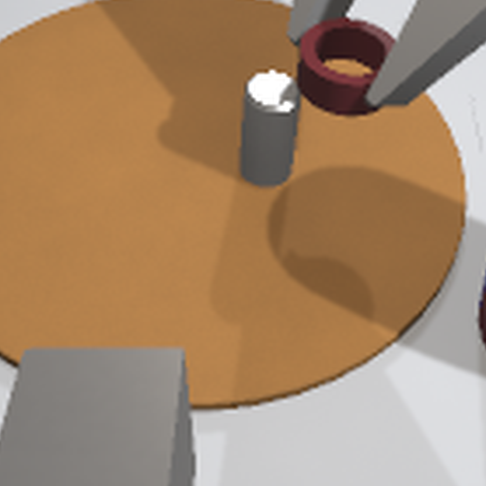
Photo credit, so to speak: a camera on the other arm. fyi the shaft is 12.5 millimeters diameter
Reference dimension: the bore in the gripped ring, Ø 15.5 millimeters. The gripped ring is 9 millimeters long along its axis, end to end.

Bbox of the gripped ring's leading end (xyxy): [296, 50, 394, 117]
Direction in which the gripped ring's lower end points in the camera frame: [-0.08, 0.67, 0.74]
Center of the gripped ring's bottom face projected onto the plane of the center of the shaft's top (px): [344, 84]
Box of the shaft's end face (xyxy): [249, 72, 296, 104]
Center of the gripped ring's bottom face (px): [345, 83]
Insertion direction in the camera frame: [-0.08, 0.67, 0.74]
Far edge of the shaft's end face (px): [276, 72]
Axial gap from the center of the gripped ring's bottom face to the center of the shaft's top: 0 mm
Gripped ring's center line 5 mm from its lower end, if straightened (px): [348, 65]
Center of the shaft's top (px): [273, 88]
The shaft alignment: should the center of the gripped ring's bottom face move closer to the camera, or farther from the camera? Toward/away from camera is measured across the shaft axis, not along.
Closer
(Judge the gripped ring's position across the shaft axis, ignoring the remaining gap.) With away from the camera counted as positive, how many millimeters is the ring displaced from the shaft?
4 mm
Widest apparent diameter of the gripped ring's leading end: 99 px
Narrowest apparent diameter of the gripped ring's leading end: 66 px
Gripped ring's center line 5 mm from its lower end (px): [348, 65]
